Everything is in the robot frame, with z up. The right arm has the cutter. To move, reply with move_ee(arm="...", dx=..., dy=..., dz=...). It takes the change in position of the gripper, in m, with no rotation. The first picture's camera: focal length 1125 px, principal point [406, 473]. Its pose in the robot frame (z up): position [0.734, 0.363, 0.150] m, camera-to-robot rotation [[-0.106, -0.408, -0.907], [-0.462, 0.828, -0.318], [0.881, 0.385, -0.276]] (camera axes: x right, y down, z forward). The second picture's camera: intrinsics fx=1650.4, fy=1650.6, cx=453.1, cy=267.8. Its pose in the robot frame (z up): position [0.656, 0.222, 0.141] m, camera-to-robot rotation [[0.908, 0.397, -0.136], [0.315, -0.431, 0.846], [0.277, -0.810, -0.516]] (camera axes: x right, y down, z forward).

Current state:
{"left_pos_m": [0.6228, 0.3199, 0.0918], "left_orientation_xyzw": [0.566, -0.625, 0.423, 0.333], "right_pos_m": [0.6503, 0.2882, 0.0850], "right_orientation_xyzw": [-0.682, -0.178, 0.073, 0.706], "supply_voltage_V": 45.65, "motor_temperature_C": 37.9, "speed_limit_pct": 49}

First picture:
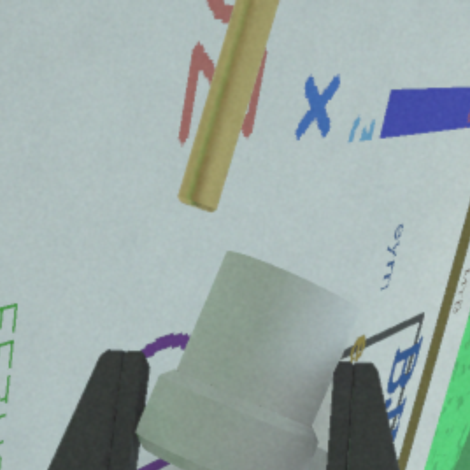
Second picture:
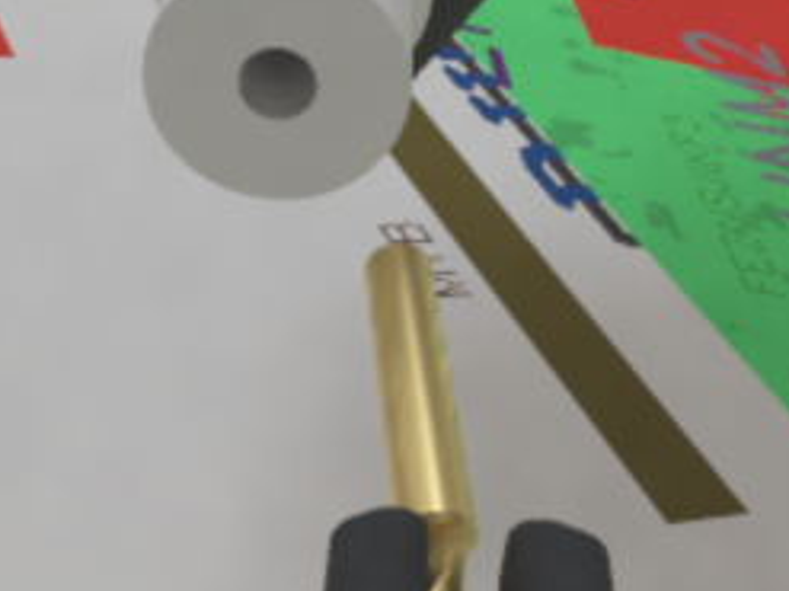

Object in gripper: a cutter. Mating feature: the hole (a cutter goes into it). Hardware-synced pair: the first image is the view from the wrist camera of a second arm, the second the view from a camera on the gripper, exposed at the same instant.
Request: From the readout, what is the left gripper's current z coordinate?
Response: 0.0918
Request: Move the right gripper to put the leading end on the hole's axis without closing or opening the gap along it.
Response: move_ee(arm="right", dx=-0.0096, dy=-0.0036, dz=0.0093)
